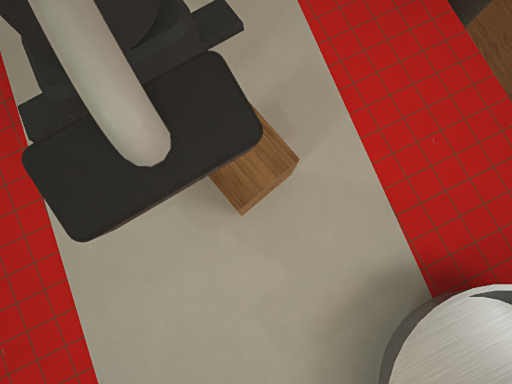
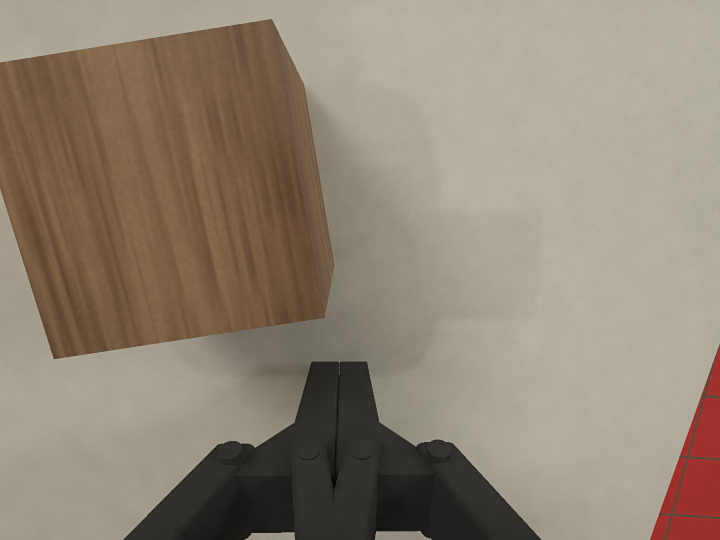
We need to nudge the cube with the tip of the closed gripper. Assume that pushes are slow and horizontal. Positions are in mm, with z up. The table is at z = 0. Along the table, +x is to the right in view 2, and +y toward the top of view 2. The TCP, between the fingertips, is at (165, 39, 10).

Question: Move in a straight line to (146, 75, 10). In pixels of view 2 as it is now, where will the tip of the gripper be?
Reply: (262, 255)

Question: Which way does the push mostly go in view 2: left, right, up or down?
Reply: up

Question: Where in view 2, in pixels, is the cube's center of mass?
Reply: (202, 195)

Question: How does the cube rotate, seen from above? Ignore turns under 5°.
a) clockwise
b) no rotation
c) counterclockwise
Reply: b
